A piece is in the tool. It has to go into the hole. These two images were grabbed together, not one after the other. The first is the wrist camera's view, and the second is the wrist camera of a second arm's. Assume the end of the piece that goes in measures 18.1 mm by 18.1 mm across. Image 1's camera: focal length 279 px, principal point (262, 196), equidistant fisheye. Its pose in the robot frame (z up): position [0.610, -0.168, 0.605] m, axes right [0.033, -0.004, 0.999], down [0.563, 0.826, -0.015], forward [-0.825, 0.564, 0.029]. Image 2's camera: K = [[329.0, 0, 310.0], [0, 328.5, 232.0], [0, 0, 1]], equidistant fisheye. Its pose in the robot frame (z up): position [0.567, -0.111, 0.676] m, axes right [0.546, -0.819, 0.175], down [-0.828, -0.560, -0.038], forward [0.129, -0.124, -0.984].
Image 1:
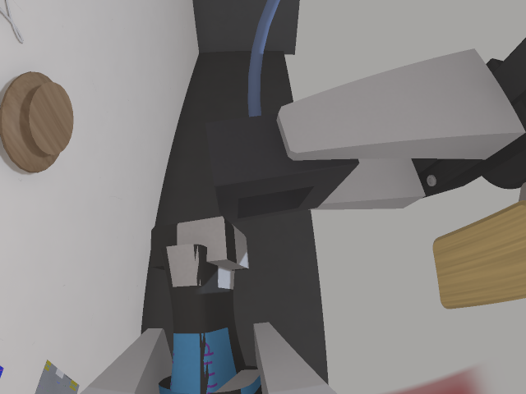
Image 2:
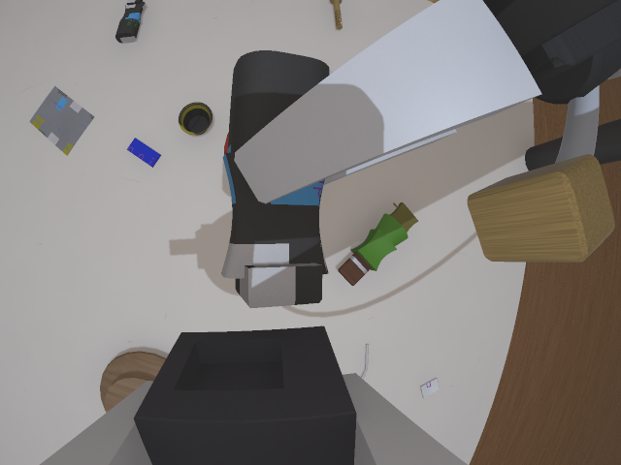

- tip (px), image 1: (201, 231)
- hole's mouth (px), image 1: (272, 203)
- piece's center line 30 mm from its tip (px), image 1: (210, 353)
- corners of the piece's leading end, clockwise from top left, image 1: (153, 227), (222, 216), (243, 234), (186, 242)
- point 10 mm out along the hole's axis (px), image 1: (279, 236)
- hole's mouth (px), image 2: (232, 362)
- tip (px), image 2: (275, 297)
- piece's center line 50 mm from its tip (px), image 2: (279, 107)
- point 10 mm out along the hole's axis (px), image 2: (226, 319)
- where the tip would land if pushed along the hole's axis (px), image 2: (277, 320)
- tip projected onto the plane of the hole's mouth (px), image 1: (197, 206)
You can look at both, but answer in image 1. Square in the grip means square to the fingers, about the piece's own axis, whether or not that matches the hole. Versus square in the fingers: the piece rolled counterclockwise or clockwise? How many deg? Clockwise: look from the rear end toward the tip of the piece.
counterclockwise, 16 degrees
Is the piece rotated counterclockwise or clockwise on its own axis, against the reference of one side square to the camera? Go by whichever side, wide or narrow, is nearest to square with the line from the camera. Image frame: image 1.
counterclockwise
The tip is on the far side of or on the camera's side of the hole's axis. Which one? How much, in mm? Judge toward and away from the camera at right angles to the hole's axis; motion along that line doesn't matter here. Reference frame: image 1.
camera's side, 11.0 mm
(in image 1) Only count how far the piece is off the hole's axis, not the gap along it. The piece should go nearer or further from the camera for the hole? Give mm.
Further, 11.0 mm.
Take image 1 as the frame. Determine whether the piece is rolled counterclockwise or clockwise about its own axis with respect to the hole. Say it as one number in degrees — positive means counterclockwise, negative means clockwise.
16
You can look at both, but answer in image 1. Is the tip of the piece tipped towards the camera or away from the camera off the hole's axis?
away
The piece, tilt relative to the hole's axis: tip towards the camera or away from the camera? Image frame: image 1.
away
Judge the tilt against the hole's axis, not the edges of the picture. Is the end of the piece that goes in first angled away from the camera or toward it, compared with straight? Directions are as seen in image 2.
toward
